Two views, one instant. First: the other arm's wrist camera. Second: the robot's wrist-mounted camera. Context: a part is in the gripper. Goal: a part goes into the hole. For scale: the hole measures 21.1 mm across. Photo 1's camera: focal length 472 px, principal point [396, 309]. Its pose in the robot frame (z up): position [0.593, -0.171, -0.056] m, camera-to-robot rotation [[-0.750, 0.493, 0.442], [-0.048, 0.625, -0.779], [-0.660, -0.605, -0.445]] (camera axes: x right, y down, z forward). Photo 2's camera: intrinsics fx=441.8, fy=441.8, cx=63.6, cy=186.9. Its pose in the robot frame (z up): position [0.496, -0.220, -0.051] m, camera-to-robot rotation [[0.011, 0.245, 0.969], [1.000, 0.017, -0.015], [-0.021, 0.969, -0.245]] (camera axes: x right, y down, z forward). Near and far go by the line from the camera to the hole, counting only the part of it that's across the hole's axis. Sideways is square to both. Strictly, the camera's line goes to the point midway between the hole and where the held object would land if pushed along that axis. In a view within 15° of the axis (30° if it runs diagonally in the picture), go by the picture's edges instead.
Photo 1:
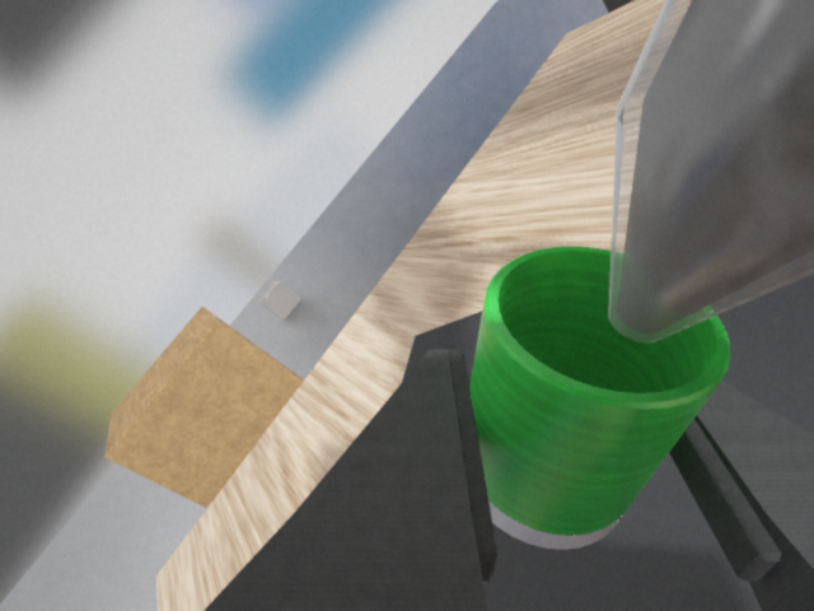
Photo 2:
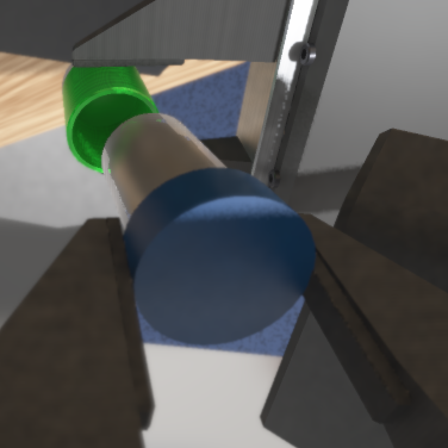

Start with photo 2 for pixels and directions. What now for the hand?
Tilt the part's back end 5° to the left and 7° further from the camera, pivoting on its leading end. Shift the part 3.9 mm to the left. Then push it straight in.
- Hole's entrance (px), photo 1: [601, 310]
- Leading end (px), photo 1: [634, 323]
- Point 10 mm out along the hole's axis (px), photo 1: [634, 227]
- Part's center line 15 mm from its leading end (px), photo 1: [735, 181]
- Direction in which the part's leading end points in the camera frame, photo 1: [-0.13, 0.70, 0.70]
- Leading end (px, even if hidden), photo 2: [130, 130]
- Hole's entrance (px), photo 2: [114, 133]
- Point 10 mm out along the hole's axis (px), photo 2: [120, 153]
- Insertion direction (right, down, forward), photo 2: [-0.04, -0.56, 0.83]
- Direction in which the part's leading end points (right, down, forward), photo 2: [-0.08, -0.44, 0.89]
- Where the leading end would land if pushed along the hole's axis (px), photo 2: [129, 127]
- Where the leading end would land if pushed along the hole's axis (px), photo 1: [628, 336]
